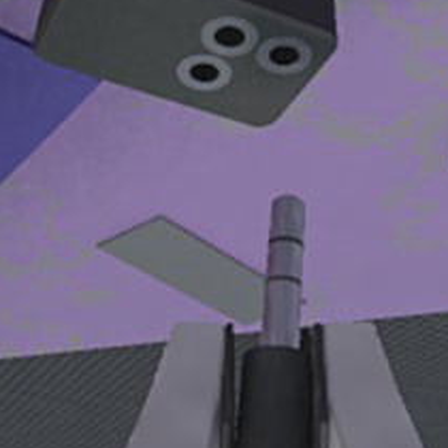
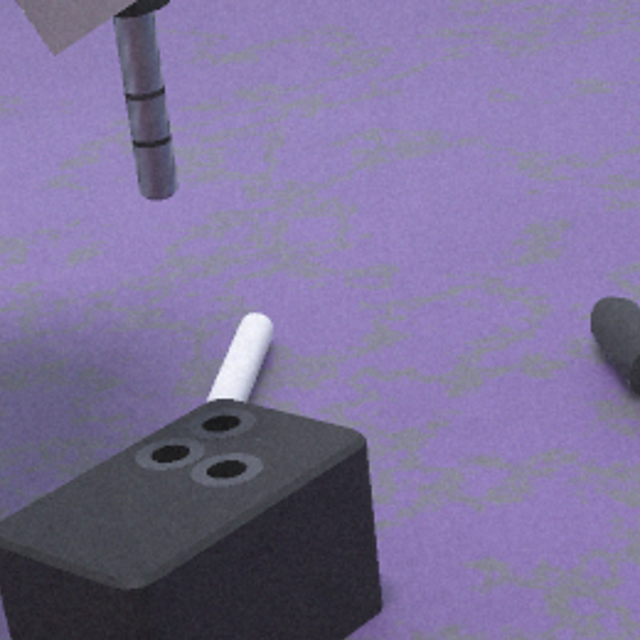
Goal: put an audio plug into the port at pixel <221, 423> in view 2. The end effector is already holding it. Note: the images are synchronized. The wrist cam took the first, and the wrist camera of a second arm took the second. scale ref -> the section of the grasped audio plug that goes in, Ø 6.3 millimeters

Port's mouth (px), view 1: (284, 55)
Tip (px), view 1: (288, 200)
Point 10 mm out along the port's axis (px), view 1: (284, 90)
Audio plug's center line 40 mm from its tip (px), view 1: (274, 421)
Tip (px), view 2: (160, 195)
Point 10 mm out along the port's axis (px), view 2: (213, 370)
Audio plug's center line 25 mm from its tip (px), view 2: (136, 38)
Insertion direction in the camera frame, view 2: [0.13, 0.82, 0.56]
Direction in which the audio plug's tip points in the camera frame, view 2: [0.11, 0.77, 0.62]
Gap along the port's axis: 40.5 mm
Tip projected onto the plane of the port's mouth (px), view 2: (195, 423)
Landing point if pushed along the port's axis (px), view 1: (285, 40)

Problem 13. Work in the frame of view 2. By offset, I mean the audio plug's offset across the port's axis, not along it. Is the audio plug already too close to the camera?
No

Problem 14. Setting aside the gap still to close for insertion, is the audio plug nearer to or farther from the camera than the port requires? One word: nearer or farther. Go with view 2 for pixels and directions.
farther

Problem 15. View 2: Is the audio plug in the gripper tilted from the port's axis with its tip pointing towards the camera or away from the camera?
Away

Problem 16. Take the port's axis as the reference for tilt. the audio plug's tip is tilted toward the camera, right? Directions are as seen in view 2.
no

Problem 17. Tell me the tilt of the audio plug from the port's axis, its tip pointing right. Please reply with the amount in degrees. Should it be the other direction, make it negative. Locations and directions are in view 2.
0

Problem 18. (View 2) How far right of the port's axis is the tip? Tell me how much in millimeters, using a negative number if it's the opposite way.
-4.4

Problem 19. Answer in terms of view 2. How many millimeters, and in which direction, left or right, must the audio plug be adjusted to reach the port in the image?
4.4 mm, right
